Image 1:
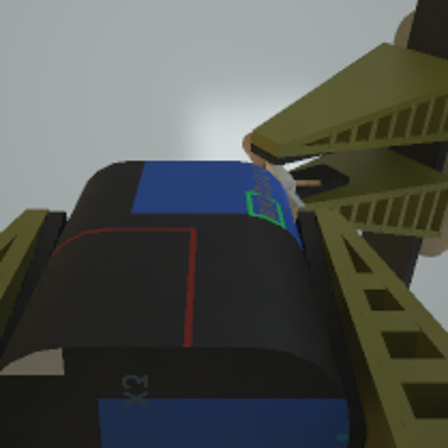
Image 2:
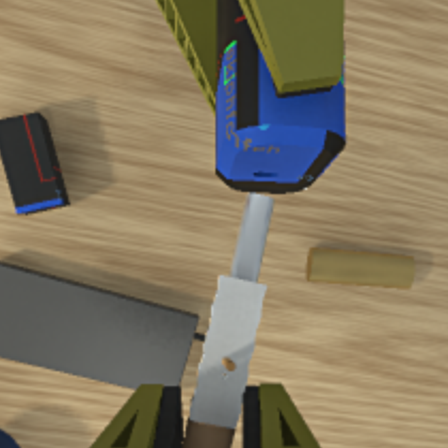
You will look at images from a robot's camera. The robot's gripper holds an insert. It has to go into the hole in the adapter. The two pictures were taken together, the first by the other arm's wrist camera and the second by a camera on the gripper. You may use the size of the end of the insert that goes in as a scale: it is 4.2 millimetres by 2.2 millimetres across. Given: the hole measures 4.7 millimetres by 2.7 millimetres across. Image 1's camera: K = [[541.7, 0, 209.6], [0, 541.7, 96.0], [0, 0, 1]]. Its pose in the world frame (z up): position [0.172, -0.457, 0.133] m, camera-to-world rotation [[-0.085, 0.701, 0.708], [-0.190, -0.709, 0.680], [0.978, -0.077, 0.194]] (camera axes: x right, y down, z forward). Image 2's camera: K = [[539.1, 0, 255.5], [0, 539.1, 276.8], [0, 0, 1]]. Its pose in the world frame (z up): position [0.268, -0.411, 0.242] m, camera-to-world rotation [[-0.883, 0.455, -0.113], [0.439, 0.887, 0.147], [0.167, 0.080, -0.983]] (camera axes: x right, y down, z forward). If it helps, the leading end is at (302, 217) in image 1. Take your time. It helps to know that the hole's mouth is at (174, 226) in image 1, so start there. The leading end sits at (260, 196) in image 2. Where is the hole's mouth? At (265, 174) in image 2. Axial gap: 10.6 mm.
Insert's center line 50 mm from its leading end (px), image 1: (260, 157)
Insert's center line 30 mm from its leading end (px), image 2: (215, 408)
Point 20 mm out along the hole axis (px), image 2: (265, 282)
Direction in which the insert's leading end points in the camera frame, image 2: [0.21, -0.97, 0.10]
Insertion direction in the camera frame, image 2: [0.00, -0.99, 0.13]
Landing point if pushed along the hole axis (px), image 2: (260, 125)
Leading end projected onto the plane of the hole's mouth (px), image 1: (313, 251)
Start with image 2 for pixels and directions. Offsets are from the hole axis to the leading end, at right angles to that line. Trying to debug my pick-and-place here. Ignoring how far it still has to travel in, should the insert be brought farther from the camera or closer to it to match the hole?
Farther
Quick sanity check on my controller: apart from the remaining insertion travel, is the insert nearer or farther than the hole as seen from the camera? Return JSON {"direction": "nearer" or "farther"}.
{"direction": "nearer"}
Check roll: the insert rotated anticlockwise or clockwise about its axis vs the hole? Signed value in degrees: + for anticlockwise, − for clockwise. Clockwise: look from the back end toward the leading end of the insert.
+1
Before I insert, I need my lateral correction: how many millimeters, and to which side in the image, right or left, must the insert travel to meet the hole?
0.8 mm, right
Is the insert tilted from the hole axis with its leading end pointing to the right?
Yes
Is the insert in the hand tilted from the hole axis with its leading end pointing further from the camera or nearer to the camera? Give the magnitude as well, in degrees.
Nearer, 1°
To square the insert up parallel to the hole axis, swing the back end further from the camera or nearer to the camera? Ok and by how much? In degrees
Nearer, 1°
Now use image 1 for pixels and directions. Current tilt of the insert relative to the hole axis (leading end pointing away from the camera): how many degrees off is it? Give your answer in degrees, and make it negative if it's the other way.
-11
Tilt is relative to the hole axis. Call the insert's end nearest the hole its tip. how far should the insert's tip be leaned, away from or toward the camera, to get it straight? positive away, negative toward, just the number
+11°
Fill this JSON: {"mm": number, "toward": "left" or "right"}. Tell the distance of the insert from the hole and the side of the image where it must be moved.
{"mm": 21.1, "toward": "left"}
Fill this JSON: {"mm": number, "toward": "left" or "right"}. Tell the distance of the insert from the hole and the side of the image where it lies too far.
{"mm": 21.1, "toward": "right"}
